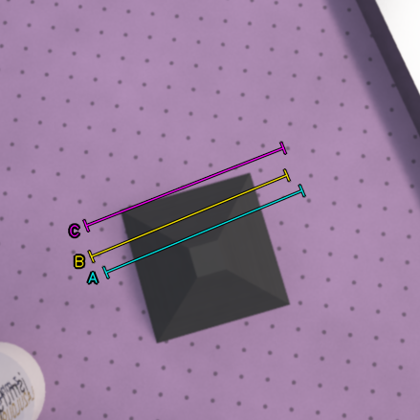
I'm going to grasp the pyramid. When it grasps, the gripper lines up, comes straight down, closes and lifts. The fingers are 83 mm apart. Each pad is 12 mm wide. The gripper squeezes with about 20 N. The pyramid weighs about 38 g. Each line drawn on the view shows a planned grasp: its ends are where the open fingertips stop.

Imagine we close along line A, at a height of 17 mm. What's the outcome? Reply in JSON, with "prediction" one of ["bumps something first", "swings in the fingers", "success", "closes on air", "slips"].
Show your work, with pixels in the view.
Open fingertips: (105, 272) and (302, 190)
Way in: clear.
The fingers overlap it by 14 mm from their tips.
They meet a corner or a slope.
That's too steep for friction to hold.
Answer: {"prediction": "slips"}
